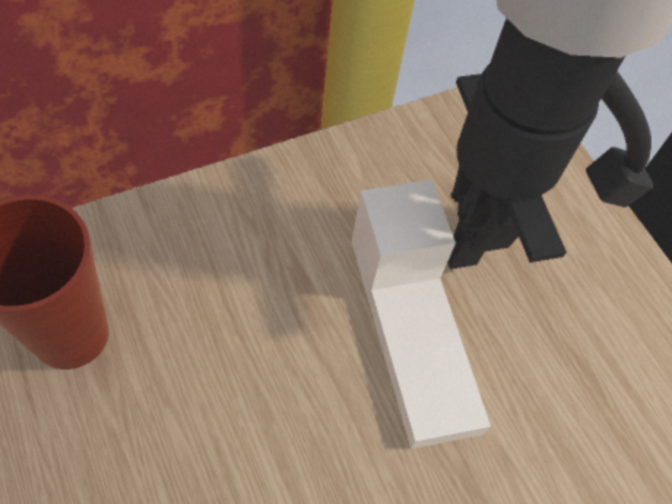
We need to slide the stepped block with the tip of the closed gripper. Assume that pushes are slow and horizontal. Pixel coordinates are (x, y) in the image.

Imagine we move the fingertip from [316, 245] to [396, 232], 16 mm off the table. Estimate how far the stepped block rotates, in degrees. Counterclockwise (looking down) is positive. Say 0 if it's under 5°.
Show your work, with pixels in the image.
In the image, it goes mostly right.
The center of mass is at [409, 284]. Projected to the push's height, it's at [407, 289].
The push's line passes above the center of mass.
Pushing right, above the center of mass, turns it clockwise.
Answer: -26
